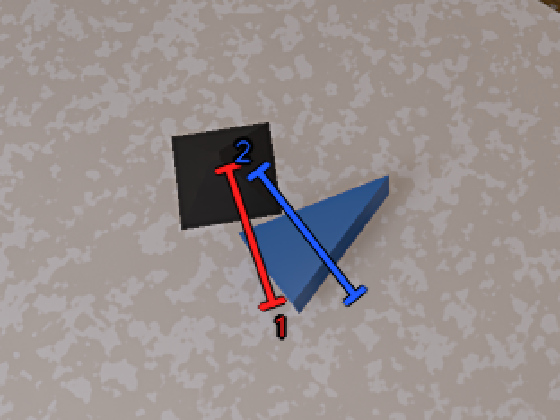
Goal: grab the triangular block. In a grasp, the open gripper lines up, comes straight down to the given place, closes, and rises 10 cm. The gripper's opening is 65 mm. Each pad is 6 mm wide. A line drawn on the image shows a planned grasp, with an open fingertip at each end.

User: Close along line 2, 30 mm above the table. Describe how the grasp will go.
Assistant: The fingers miss it, and close on air.
